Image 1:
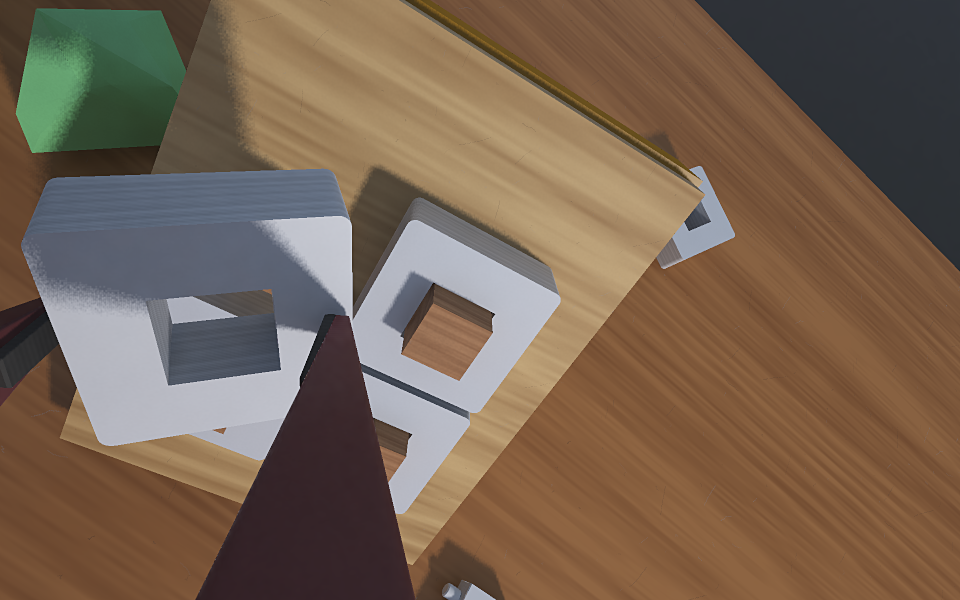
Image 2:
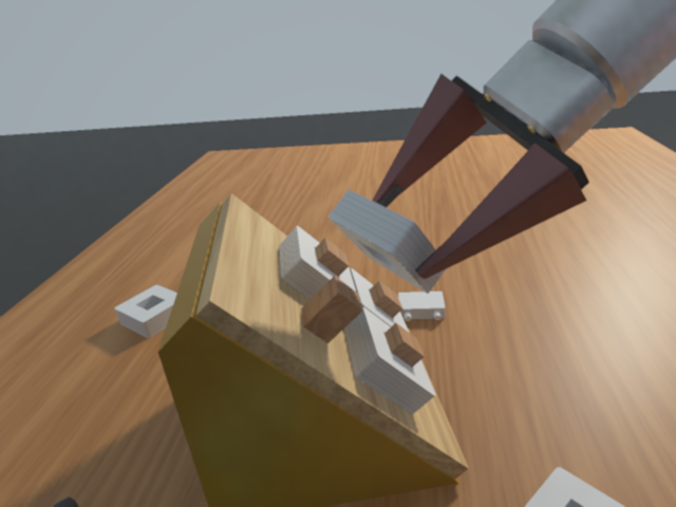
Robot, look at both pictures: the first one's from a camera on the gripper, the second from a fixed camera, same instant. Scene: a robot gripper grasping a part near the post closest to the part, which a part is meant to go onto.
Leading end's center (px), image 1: [218, 280]
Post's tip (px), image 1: [269, 258]
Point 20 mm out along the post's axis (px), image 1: [245, 293]
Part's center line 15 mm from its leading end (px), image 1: [218, 323]
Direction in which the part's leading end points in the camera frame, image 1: [-0.33, -0.61, 0.72]
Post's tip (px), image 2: [348, 292]
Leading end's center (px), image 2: [378, 255]
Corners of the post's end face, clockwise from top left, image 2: [334, 275], [357, 292], [363, 310], [338, 292]
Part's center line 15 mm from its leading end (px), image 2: [393, 234]
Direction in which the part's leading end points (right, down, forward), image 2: [-0.60, 0.80, -0.08]
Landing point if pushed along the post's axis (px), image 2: [341, 291]
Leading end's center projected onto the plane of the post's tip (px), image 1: [258, 229]
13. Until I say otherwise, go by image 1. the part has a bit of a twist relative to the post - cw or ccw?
ccw
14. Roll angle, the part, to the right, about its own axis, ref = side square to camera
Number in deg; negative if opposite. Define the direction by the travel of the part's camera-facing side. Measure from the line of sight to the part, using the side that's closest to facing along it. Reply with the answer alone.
-7
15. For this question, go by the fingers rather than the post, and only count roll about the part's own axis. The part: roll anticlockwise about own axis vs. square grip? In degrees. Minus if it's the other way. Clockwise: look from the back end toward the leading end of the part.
-2
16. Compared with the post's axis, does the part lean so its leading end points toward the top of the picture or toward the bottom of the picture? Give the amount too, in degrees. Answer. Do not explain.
Up, 11°
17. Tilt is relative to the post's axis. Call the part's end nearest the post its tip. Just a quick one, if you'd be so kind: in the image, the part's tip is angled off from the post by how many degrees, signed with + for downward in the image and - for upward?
-11°
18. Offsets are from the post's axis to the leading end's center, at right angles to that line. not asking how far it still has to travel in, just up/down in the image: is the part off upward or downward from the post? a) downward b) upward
b
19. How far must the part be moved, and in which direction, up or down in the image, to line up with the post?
8.4 mm down
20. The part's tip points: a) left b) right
a
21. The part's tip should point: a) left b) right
b
